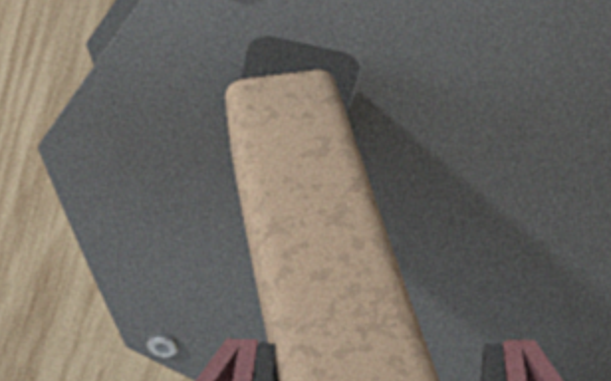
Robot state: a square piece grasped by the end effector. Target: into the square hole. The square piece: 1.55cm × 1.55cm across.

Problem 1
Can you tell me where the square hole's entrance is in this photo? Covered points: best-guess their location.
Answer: (296, 89)
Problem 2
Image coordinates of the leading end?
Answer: (282, 118)
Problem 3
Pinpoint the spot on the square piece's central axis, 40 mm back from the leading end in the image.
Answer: (339, 332)
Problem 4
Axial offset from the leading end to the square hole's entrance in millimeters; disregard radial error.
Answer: 5 mm
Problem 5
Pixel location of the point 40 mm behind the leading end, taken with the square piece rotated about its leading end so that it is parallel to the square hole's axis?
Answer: (250, 331)
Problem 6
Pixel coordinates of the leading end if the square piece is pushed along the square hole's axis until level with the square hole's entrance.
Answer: (285, 98)
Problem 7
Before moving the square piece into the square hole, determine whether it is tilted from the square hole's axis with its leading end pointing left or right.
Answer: Left
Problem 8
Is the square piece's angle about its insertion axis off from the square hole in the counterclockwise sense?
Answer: Yes.
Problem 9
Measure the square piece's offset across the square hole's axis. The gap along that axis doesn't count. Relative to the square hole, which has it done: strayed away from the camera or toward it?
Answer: away
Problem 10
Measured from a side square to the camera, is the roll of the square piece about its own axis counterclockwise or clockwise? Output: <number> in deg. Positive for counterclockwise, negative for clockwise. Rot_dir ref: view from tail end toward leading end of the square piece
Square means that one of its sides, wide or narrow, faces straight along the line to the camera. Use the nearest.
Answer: -7.5
